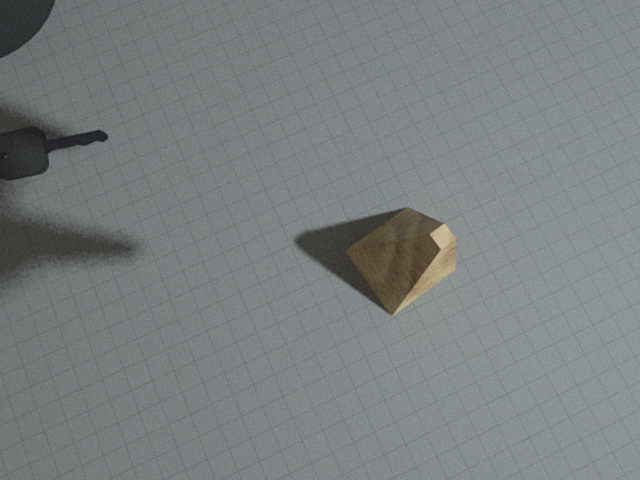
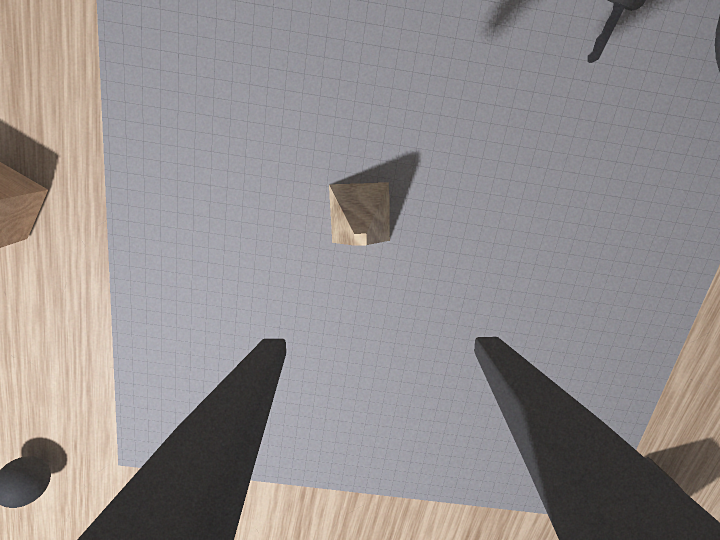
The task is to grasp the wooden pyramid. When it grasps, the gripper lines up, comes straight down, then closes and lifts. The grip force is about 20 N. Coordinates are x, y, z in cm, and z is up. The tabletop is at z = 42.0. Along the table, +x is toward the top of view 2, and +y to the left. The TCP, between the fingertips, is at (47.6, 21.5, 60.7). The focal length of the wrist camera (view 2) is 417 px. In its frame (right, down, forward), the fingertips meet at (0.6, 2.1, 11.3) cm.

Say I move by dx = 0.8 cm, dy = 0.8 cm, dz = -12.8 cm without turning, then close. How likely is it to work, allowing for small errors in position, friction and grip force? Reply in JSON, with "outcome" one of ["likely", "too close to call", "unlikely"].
{"outcome": "too close to call"}

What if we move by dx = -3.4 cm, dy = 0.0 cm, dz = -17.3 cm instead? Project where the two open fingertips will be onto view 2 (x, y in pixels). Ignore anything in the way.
(330, 266) and (404, 265)

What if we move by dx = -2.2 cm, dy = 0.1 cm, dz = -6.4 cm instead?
(311, 318) and (428, 317)
